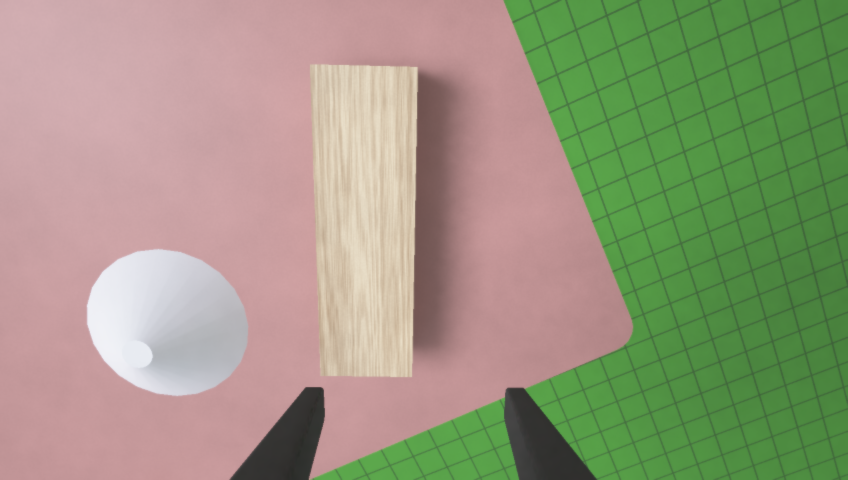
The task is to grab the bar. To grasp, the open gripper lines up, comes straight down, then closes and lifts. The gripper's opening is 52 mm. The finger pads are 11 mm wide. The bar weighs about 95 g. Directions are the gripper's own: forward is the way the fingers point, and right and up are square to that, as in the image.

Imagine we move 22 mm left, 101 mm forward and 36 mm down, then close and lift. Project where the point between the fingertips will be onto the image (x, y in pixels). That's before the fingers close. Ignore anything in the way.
(369, 349)

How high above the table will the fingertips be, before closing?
9 mm

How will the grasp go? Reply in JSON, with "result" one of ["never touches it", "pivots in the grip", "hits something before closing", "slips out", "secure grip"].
{"result": "secure grip"}

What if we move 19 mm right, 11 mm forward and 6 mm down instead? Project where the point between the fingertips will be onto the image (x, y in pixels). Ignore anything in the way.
(476, 398)

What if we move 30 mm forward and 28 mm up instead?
(415, 275)

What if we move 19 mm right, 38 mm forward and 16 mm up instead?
(469, 301)

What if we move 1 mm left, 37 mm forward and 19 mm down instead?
(411, 390)

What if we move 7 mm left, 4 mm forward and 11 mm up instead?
(392, 361)

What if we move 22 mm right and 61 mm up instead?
(502, 196)

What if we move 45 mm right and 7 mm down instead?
(567, 422)

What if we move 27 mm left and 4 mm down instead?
(320, 415)
